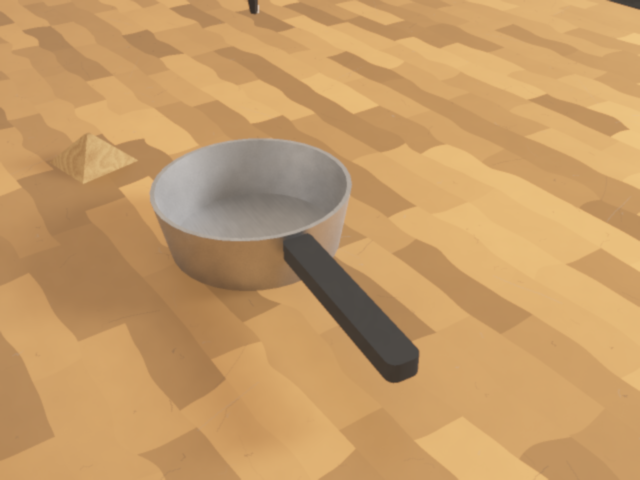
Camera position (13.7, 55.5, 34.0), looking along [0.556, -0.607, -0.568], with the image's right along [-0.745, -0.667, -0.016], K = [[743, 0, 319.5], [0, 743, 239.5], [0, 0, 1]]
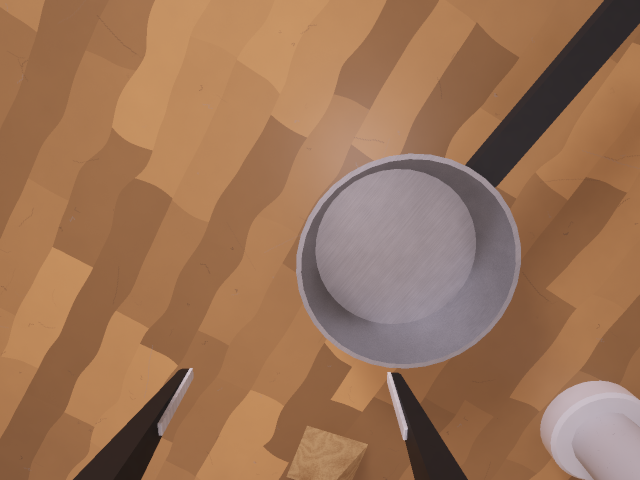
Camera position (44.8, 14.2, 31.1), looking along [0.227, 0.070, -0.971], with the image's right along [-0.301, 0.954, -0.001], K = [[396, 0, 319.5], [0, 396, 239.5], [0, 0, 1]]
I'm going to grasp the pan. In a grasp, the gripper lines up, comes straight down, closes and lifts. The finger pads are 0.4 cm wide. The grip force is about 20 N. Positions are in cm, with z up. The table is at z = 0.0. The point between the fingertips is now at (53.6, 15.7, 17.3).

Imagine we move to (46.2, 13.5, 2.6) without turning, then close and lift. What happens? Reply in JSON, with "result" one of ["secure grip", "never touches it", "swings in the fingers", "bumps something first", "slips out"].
{"result": "bumps something first"}

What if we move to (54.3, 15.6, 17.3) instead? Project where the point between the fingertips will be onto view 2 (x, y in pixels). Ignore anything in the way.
(282, 389)

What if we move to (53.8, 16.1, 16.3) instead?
(298, 368)
